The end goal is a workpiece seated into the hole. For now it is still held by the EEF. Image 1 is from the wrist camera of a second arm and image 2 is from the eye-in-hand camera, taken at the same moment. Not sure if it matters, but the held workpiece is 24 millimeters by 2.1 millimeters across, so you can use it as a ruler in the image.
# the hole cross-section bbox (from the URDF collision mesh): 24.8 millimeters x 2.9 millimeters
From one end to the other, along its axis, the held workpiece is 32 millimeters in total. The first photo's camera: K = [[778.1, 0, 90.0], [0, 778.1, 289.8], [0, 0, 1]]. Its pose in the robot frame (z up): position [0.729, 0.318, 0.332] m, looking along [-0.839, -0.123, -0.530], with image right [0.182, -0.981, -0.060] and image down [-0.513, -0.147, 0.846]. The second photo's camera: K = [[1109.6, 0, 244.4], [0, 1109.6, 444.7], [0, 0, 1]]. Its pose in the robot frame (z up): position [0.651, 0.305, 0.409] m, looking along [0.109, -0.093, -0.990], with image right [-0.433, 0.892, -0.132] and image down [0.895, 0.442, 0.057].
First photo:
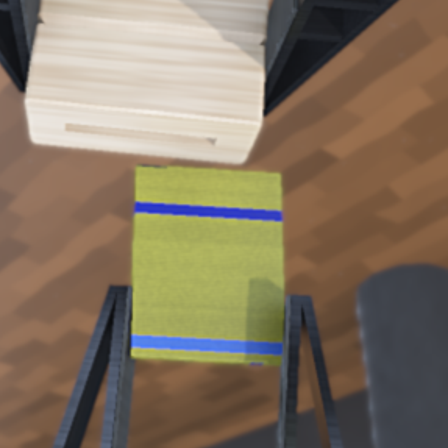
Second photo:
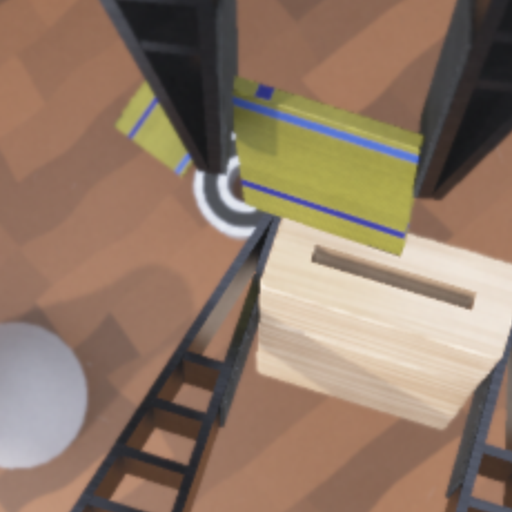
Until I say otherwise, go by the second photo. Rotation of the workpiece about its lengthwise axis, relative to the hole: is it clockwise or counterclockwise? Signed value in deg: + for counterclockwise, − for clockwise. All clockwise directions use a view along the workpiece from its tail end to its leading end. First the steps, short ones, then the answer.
Across its leading end, its midline runs from (248, 199) to (402, 251)
Matched to the hole, that would run from (246, 204) to (404, 246)
So it's rolled about 4° clockwise
=> -4
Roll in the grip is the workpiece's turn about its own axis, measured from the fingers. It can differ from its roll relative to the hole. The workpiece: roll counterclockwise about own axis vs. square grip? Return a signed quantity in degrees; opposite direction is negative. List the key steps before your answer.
Across its leading end, its midline runs from (248, 199) to (402, 251)
Square in the fingers, that would run from (243, 217) to (407, 232)
So it's rolled about 14° clockwise
=> -14
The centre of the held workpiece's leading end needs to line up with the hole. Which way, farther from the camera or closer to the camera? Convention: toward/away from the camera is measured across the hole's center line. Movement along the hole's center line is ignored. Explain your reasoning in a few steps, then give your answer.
The second photo: leading end at (324, 225), hole at (393, 277)
The first photo: leading end at (207, 170), hole at (139, 134)
Let g be the gap along the axis, d the offset away from the second photo's camera, and s the offset to the right in the second photo
s ≈ -11.7 mm
In the second photo it looks 3.7 mm out along the axis: 0.37 g + 0.92 d + 0.09 s = 3.7
In the first photo it looks 4.8 mm out along the axis: 0.89 g + 0.45 d + 0.01 s = 4.8
Solving: g = 3.7 mm, d = 3.7 mm
=> closer
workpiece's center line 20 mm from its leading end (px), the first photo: (207, 286)
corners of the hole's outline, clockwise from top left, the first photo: (64, 122), (217, 138), (214, 146), (64, 131)
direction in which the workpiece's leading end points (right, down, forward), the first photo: [0.04, -0.96, 0.27]
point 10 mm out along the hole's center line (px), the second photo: (402, 251)
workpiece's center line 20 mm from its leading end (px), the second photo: (325, 160)
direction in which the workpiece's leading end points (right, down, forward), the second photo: [0.07, 0.22, 0.97]
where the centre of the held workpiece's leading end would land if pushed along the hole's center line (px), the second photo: (322, 235)
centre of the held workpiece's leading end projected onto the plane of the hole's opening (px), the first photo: (209, 150)
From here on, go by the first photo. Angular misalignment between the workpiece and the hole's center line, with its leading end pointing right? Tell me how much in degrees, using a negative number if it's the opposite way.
-4
